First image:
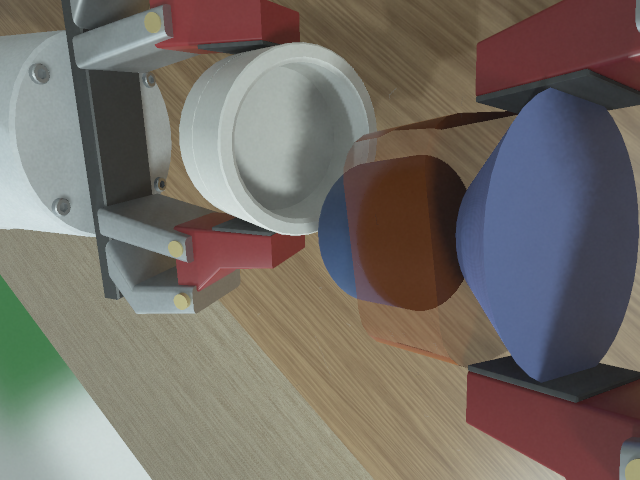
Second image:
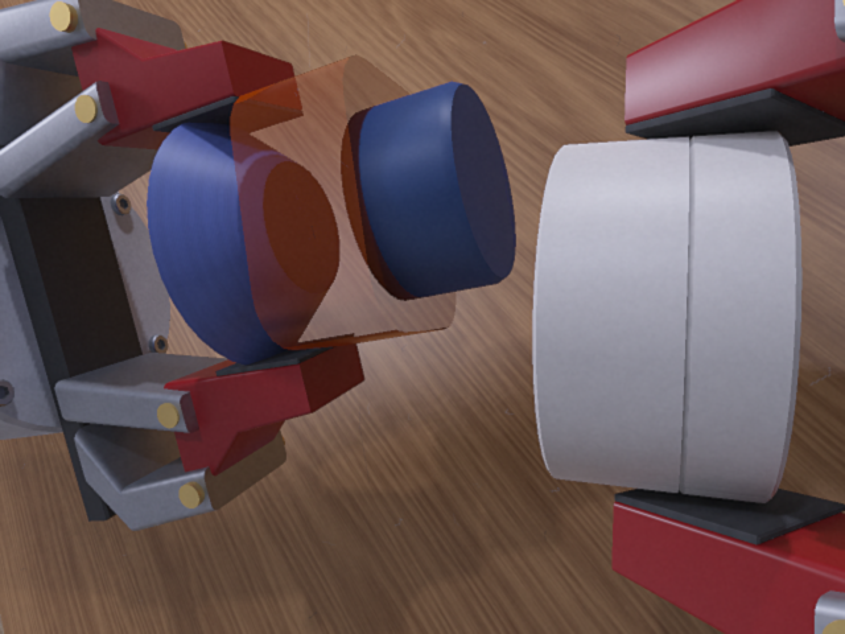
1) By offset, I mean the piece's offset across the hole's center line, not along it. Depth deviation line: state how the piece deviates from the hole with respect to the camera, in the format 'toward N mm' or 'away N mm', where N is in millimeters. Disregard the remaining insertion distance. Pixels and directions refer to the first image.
away 13 mm

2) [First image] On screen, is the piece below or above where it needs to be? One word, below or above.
below

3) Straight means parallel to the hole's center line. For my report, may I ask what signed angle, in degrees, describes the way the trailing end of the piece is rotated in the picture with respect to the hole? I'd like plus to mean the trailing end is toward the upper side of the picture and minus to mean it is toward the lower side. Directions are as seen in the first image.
+11°

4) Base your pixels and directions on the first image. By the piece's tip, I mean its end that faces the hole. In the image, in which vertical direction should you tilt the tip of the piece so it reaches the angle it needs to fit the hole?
Up
